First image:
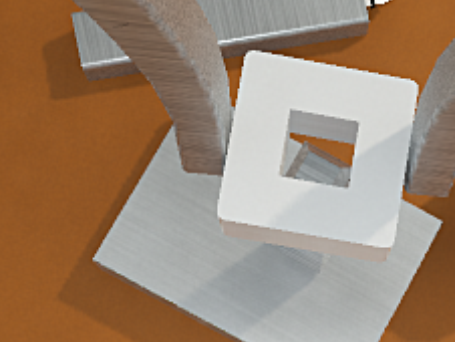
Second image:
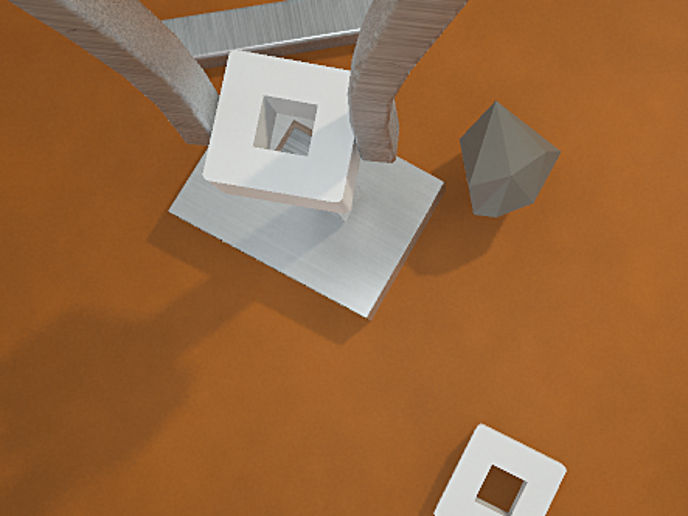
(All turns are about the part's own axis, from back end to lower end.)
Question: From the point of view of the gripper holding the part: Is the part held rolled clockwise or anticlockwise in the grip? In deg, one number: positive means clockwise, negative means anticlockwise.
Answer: 4.8
